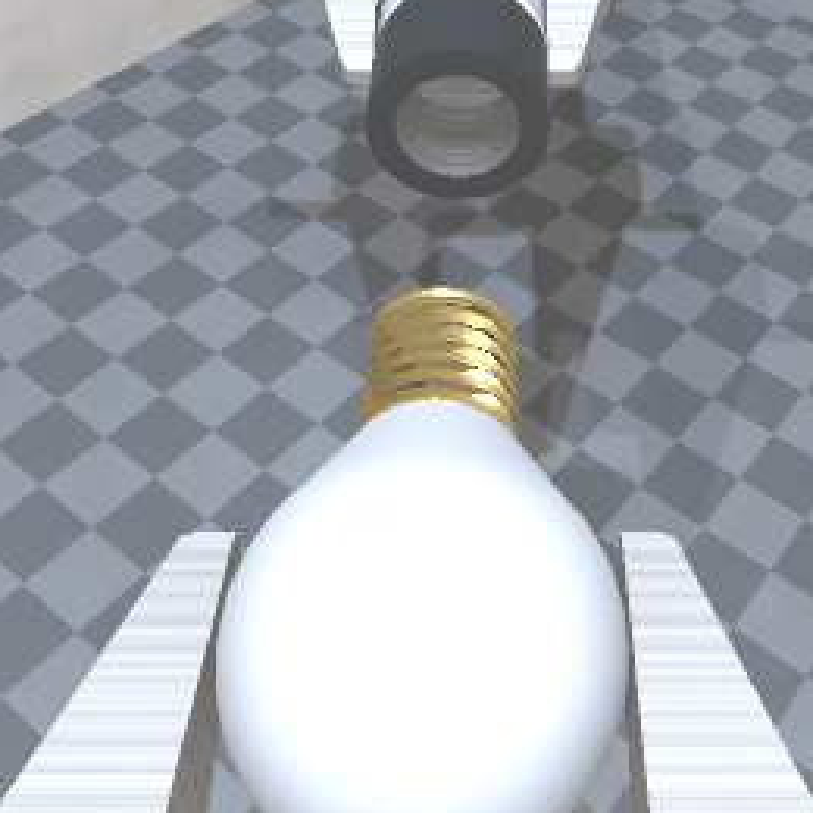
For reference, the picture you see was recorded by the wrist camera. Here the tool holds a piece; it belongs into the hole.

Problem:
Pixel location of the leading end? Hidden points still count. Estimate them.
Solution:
(443, 336)

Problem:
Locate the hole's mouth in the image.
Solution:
(457, 127)

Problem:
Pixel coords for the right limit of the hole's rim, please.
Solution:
(519, 131)

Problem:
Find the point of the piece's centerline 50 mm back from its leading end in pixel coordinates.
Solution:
(416, 783)

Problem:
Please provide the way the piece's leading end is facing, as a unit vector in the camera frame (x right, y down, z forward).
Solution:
[-0.01, -0.58, 0.82]

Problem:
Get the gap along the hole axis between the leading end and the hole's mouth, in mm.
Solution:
42.6 mm

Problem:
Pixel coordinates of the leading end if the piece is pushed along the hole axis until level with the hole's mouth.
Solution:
(456, 115)

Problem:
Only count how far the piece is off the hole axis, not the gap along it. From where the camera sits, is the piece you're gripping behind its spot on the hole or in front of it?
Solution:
In front

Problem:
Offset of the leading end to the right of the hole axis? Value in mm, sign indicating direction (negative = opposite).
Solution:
-0.3

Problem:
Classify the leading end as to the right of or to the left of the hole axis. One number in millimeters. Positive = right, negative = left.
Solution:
-0.3
